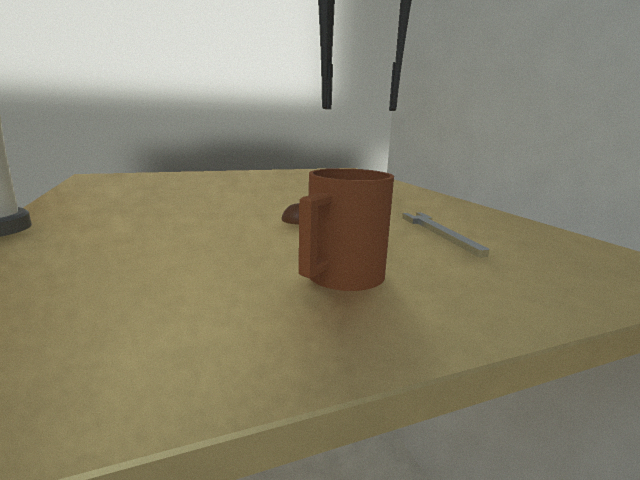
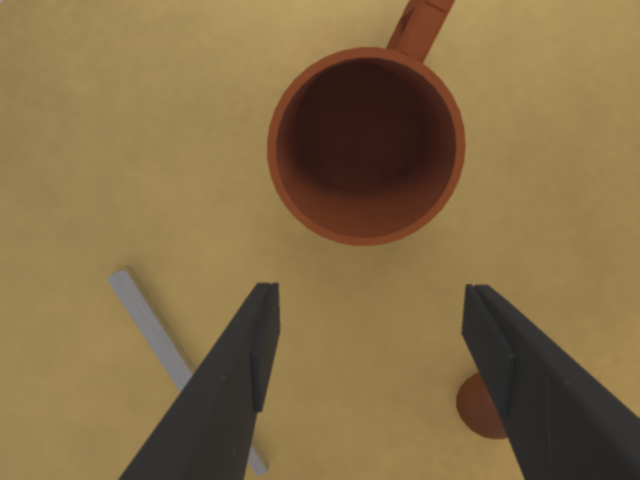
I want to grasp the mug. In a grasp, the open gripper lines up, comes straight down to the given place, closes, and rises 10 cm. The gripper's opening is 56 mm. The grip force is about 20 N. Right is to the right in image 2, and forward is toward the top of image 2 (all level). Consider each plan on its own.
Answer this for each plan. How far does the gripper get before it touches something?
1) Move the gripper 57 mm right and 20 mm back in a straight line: All the way
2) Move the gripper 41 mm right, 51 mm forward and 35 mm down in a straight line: All the way
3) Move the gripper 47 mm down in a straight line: All the way
